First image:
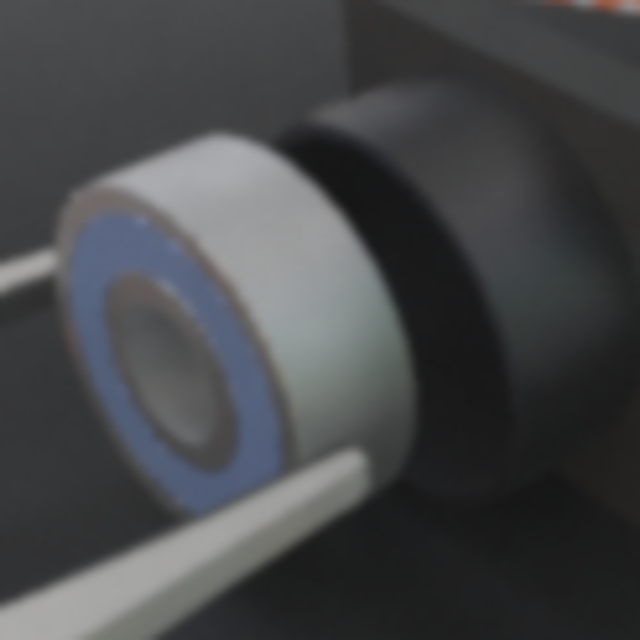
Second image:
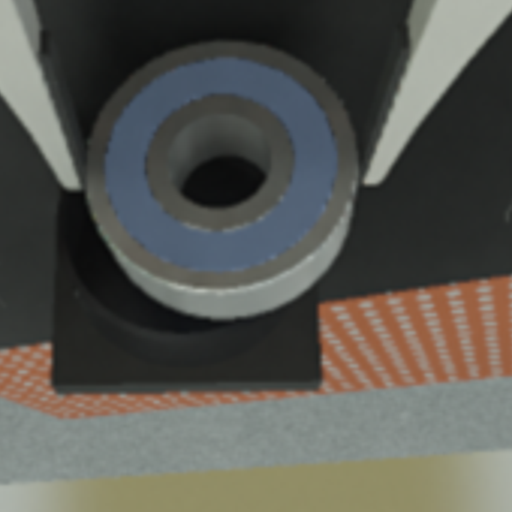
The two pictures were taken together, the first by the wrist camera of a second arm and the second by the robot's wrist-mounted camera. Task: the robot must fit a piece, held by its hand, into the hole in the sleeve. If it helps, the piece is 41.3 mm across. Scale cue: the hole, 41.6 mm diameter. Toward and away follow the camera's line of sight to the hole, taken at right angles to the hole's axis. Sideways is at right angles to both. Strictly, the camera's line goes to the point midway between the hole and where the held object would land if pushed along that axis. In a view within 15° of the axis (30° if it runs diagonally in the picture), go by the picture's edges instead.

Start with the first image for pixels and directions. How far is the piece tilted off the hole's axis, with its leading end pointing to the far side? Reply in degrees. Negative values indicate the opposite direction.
+6
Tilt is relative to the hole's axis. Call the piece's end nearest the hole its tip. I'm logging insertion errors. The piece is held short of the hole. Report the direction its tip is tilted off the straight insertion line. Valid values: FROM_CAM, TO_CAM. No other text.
FROM_CAM
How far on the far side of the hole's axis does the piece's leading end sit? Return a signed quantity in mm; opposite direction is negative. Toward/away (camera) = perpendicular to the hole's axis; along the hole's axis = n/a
+5.8
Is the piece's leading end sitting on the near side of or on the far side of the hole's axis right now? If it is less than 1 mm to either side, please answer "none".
Far side
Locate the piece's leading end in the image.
[275, 321]
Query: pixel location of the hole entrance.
[377, 321]
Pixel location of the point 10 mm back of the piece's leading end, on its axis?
[197, 359]
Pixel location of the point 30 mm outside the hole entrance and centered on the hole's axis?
[123, 444]
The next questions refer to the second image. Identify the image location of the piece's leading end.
[226, 198]
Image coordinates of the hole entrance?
[182, 220]
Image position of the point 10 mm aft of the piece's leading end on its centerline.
[221, 171]
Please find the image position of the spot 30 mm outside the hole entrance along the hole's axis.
[174, 127]
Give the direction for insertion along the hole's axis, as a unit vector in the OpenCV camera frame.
[0.00, 0.31, 0.95]
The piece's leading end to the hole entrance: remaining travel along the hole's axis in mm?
7.6 mm
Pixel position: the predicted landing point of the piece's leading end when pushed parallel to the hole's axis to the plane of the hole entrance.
[225, 218]
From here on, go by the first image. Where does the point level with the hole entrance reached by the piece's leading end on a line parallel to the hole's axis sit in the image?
[334, 293]
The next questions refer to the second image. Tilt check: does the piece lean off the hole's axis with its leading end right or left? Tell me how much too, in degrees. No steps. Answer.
Right, 5°
